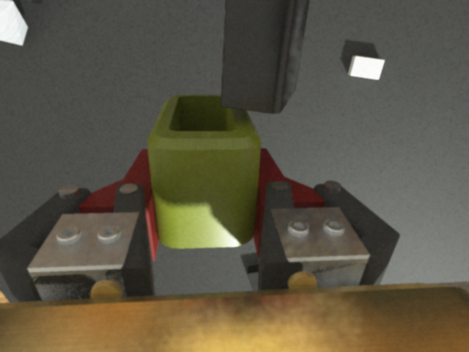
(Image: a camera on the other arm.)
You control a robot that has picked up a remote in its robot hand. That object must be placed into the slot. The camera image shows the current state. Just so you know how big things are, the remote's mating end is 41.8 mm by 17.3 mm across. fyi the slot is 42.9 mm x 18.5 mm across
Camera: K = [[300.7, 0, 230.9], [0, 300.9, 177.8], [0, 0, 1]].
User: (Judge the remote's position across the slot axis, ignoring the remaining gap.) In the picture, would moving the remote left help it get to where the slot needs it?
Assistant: Yes
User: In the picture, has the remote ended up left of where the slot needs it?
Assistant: No
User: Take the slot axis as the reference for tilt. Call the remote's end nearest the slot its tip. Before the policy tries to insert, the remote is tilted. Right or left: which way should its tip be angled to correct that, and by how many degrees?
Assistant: Right, 2 degrees
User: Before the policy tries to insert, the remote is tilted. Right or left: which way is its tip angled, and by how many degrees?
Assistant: Left, 2 degrees
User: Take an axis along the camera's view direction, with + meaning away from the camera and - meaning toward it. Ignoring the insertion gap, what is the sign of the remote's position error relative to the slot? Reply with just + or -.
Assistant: +
